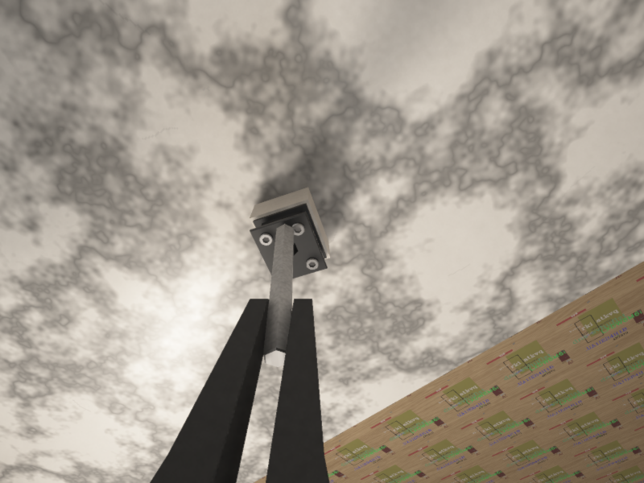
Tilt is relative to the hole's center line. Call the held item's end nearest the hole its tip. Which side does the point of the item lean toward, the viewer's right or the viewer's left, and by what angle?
The viewer's left, 2°
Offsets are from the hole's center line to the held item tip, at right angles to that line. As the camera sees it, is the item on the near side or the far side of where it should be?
the near side
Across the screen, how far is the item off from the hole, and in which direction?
2 mm to the left
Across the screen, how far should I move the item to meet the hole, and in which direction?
2 mm to the right
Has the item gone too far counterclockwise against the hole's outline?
No
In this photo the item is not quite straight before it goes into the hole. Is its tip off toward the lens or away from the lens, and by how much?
Toward the lens, 5°
